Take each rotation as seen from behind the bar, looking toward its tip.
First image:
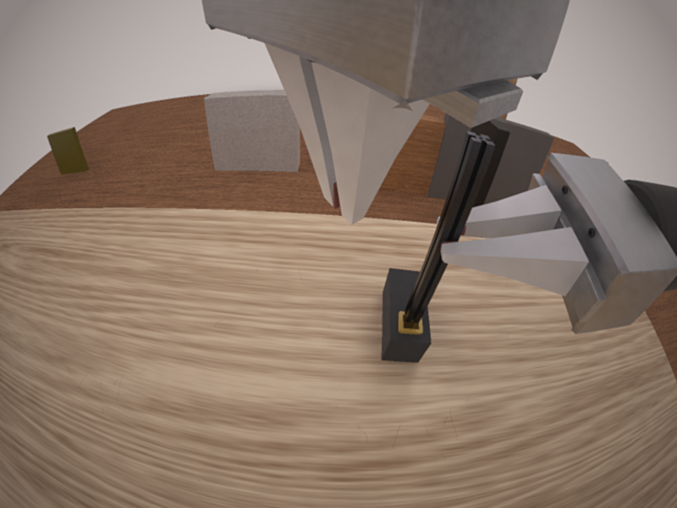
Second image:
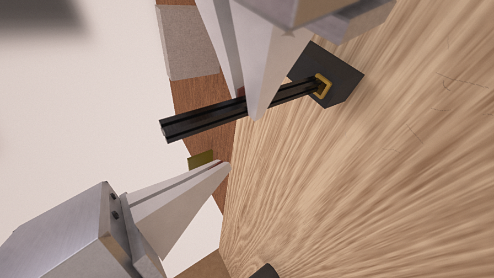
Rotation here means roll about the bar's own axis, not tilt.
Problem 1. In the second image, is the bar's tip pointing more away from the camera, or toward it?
Away
